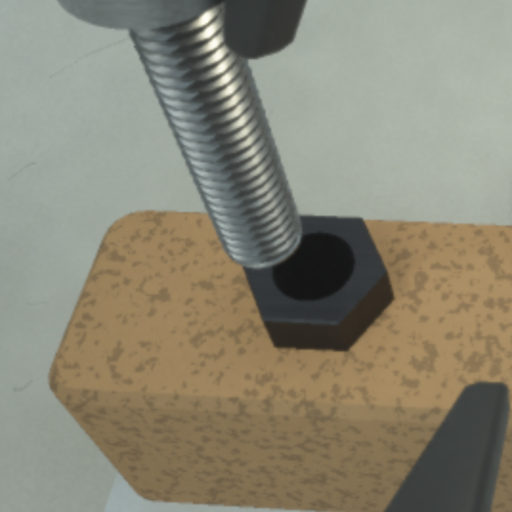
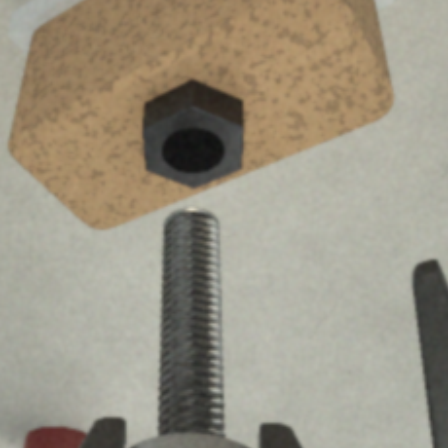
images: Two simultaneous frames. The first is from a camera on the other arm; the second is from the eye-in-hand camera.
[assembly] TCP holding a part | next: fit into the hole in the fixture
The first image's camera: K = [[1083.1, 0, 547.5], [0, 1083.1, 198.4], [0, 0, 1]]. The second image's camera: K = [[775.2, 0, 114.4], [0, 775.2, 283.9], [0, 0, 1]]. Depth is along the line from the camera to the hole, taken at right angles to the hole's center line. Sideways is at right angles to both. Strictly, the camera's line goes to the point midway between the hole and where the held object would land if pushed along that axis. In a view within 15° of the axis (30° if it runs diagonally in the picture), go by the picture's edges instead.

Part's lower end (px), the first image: (263, 237)
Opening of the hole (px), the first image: (313, 266)
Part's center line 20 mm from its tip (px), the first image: (230, 150)
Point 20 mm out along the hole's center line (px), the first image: (285, 189)
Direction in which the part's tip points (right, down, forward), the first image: [0.02, 0.61, 0.79]
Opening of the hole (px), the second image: (193, 151)
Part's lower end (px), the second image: (191, 224)
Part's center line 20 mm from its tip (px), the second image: (191, 303)
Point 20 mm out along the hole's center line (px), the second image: (191, 223)
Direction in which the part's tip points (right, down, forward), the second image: [0.06, -0.80, 0.59]
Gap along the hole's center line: 15.0 mm
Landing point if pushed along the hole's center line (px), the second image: (192, 172)
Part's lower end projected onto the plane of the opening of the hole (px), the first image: (286, 292)
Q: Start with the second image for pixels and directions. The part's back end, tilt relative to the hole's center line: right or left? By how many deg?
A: 1° right
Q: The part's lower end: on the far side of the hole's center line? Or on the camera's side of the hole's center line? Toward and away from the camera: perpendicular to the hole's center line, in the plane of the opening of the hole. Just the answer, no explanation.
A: Far side
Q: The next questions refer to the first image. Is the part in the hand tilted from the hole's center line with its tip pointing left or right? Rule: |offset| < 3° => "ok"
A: ok
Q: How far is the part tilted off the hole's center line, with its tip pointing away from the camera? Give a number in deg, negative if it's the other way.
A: 1
